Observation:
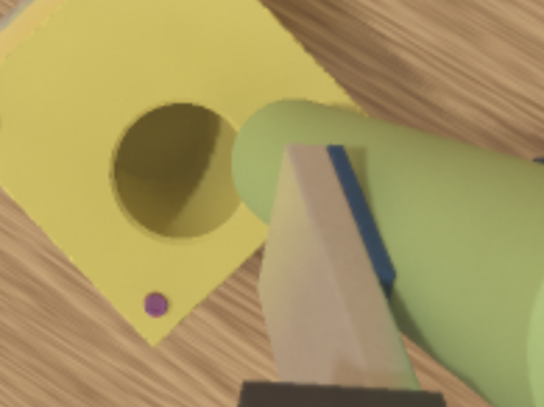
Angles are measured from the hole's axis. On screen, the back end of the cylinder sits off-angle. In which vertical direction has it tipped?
Up
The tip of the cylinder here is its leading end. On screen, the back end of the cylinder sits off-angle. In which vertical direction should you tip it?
Down
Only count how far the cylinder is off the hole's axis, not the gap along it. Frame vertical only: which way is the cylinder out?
Toward the top
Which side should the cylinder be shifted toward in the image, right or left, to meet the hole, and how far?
Left, 15.5 mm
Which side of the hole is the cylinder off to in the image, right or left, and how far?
Right, 15.5 mm
